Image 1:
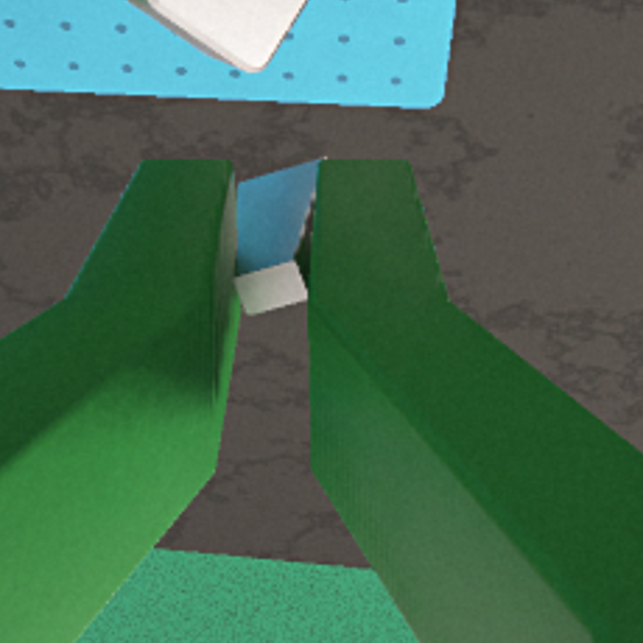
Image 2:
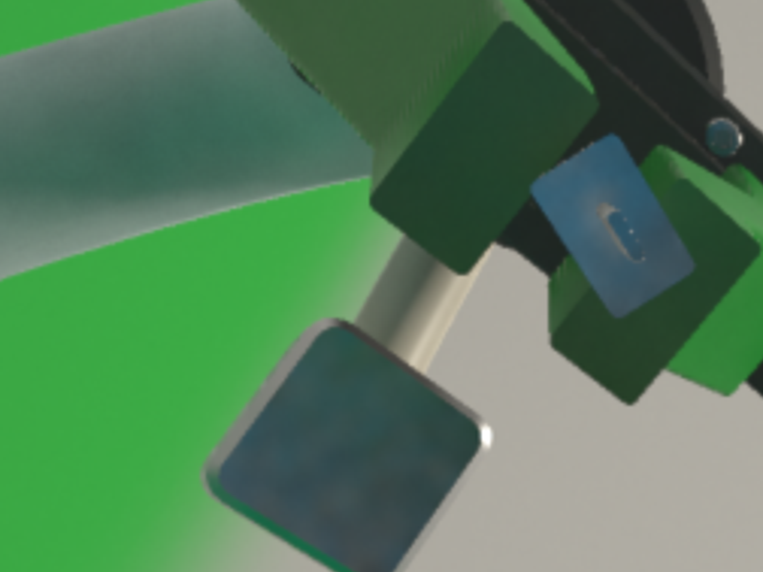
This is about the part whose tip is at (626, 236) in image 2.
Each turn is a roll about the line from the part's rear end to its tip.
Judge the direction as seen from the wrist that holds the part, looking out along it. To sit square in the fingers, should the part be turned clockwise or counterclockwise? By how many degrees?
clockwise, 18.6°

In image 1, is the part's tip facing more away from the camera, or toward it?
away

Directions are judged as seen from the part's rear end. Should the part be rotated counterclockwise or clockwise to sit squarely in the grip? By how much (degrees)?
clockwise, 18.6°

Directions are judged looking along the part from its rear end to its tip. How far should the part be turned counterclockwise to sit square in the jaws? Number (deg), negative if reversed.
-18.6
